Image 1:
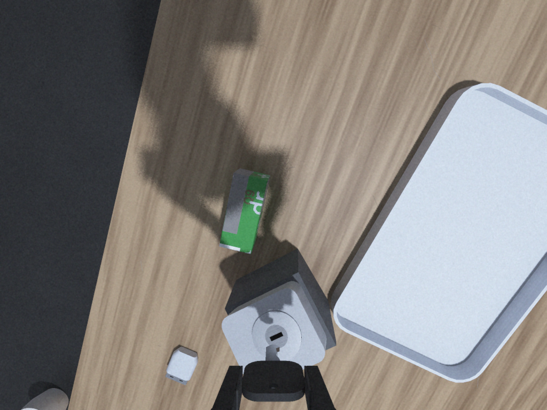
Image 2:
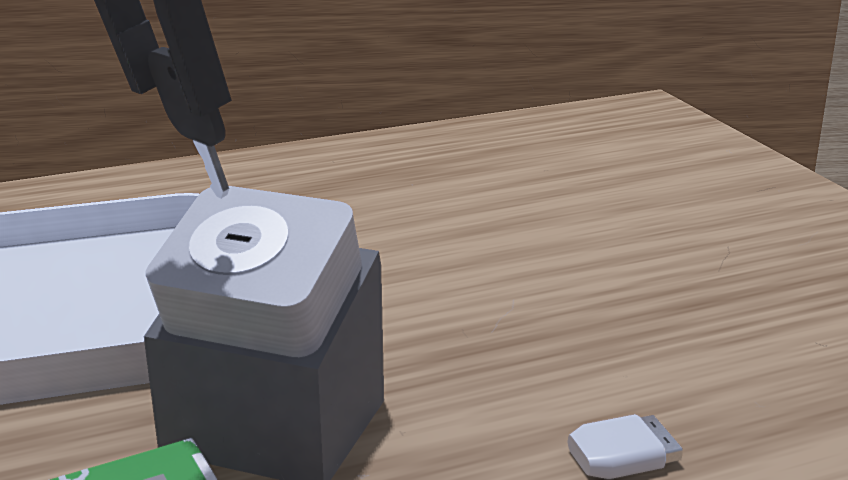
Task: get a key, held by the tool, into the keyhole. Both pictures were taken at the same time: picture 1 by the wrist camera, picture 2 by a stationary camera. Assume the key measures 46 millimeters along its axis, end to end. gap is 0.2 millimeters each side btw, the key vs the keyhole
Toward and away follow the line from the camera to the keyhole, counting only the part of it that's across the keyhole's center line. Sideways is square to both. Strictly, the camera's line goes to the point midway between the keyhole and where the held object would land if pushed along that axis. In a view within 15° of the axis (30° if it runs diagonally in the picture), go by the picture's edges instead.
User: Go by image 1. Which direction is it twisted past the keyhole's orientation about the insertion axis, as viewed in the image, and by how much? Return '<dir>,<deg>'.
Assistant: clockwise,28

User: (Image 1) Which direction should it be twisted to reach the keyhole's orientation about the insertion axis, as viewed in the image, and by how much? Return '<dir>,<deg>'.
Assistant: counterclockwise,28

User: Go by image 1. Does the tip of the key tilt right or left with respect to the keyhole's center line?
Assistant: left

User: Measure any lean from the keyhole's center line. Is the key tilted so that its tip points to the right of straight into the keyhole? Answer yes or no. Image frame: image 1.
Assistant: no

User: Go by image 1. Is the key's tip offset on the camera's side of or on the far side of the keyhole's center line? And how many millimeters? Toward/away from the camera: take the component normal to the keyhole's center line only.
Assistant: camera's side, 1 mm

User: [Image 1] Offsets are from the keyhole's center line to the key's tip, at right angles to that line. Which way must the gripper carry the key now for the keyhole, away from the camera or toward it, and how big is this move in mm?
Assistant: Away from the camera, 1 mm.
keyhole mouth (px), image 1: (276, 336)
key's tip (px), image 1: (273, 346)
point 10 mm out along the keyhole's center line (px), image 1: (272, 343)
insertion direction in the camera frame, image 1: [0.21, 0.03, 0.98]
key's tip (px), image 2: (222, 195)
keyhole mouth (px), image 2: (238, 238)
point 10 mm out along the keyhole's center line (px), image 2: (231, 212)
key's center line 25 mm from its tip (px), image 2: (195, 120)
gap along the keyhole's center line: 16 mm
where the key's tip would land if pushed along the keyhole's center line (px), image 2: (233, 236)
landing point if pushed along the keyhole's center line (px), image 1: (279, 335)
